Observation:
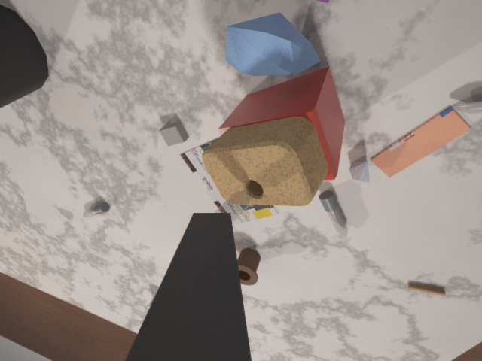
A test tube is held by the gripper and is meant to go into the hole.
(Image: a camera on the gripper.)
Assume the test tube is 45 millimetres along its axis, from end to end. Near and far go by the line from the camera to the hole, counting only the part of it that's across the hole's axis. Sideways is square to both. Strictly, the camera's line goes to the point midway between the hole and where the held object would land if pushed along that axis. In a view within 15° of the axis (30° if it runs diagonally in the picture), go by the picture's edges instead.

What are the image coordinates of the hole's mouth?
[253, 189]

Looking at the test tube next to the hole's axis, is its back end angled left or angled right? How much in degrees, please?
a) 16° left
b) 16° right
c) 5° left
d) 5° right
c

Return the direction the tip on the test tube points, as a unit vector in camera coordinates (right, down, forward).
[0.57, -0.54, 0.62]

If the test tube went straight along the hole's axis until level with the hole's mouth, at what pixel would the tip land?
[251, 188]

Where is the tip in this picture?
[250, 190]

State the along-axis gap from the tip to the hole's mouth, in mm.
1.7

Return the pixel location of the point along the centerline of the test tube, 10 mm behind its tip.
[238, 202]

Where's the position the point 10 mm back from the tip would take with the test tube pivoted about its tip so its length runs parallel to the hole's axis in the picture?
[240, 203]

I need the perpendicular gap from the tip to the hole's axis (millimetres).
0.7
